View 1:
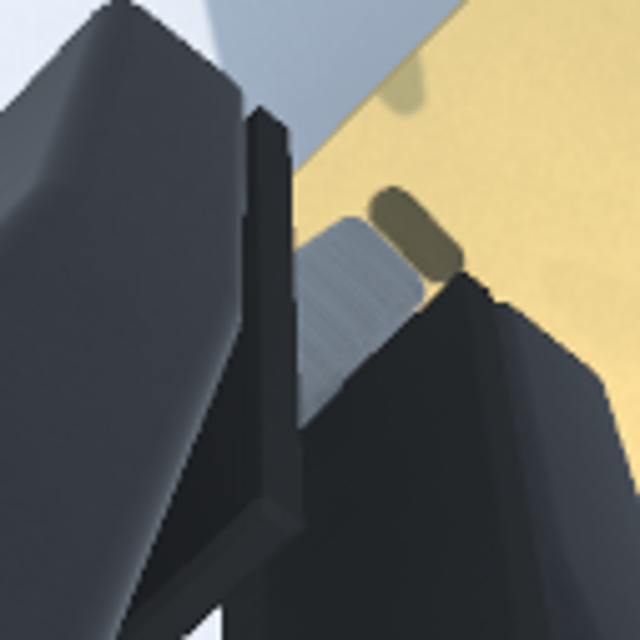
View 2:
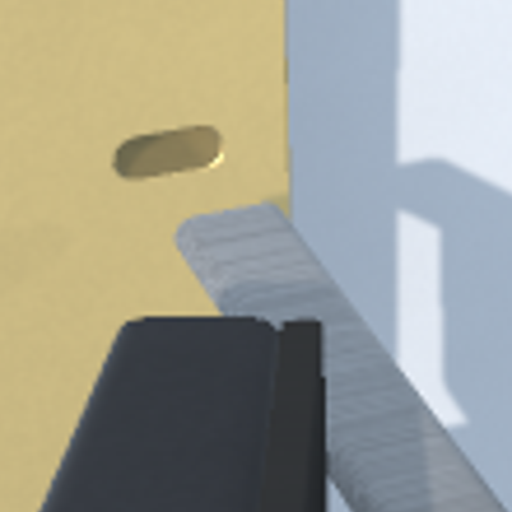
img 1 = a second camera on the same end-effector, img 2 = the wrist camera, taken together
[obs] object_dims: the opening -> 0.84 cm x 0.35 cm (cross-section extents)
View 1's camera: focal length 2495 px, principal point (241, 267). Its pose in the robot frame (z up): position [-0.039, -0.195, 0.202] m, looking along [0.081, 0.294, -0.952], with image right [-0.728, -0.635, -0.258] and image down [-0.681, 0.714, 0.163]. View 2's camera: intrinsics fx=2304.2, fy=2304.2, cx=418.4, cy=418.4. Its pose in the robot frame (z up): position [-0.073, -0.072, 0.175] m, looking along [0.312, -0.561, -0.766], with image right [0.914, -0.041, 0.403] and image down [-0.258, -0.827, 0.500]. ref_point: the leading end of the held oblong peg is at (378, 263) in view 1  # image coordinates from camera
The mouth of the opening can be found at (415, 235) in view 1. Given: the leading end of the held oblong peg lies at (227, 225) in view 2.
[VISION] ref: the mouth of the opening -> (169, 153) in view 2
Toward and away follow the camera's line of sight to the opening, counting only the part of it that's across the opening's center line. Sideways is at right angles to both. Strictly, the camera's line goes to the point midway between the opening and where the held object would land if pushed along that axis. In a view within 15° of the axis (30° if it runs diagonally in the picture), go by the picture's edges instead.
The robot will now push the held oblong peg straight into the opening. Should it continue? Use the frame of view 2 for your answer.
Yes. It's lined up and straight, so push it straight in.
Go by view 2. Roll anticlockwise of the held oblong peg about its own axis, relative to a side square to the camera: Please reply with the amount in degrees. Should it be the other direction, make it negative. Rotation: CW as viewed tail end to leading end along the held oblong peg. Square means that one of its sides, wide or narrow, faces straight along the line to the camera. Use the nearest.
-29
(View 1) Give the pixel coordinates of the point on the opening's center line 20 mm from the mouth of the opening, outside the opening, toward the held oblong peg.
(357, 281)
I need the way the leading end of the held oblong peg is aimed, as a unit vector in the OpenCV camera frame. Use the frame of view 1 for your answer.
[0.23, -0.15, 0.96]
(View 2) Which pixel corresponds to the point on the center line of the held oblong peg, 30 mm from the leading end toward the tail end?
(390, 456)
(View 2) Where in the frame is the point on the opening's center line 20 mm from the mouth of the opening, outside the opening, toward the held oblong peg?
(263, 275)
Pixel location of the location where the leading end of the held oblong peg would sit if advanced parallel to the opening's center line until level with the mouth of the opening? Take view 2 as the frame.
(170, 152)
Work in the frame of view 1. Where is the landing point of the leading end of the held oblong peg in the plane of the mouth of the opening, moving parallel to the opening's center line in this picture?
(414, 236)
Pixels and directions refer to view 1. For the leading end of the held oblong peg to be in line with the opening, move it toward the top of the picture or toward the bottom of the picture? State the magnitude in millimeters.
0.0 mm
